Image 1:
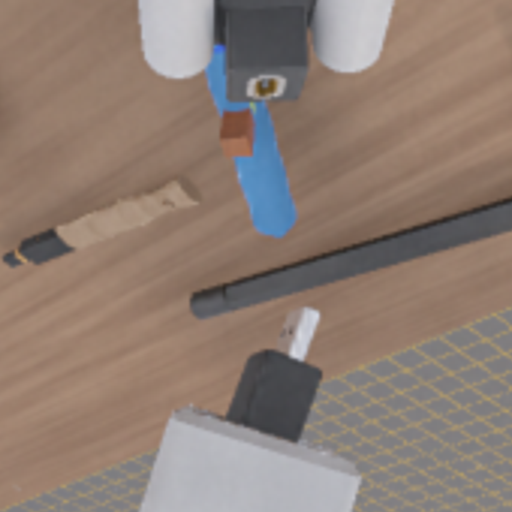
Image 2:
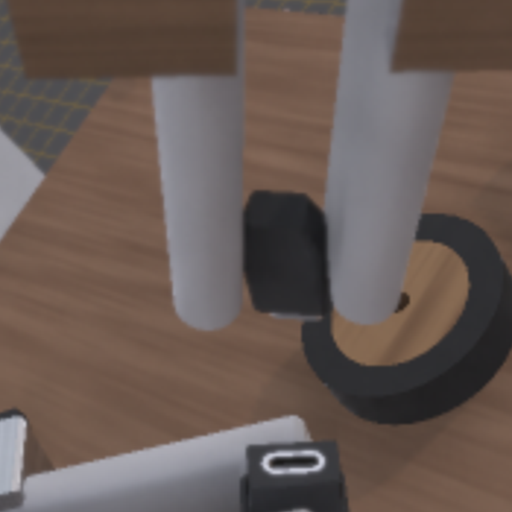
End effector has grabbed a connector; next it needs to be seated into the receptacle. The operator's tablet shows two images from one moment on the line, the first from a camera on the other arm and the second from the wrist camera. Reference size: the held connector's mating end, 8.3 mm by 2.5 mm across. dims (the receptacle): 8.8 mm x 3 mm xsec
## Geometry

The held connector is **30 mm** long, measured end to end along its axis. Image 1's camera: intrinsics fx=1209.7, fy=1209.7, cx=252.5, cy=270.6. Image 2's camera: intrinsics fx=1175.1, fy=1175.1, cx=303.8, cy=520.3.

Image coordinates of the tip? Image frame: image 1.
x=304, y=312
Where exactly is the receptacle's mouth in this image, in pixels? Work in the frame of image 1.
x=266, y=87
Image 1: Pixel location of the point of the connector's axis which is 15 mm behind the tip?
x=264, y=420
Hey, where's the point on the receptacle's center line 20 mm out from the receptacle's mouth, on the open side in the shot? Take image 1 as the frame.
x=273, y=238
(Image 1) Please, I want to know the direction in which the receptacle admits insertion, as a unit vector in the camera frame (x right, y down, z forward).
[-0.05, -0.99, 0.11]
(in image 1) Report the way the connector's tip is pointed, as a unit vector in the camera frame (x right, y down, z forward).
[0.35, -0.91, 0.23]
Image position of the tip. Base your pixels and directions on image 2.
x=297, y=312
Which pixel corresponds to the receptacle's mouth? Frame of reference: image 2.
x=293, y=462
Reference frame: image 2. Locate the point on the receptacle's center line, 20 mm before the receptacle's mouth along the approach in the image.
x=292, y=375
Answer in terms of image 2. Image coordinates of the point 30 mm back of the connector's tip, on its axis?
x=277, y=209
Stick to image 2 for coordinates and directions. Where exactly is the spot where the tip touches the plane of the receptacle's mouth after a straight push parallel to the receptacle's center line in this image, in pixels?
x=297, y=446
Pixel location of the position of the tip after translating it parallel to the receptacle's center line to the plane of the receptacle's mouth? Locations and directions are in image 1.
x=293, y=88
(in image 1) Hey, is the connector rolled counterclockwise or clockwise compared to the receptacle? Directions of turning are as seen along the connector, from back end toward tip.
Clockwise
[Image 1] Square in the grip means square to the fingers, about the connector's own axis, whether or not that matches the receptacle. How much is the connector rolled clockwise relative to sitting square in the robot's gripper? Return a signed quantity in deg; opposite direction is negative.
10
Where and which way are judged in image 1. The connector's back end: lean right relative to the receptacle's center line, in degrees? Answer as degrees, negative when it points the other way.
-23
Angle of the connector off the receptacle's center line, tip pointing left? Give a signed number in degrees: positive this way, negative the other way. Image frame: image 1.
-23
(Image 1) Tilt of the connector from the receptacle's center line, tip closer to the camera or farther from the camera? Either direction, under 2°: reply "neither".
Farther
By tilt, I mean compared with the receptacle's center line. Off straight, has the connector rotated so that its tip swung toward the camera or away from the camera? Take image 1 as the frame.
Away from the camera
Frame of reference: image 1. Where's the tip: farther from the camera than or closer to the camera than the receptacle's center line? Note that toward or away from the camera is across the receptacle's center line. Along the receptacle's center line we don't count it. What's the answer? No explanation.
Farther
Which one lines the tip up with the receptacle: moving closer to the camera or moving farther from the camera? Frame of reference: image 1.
Closer
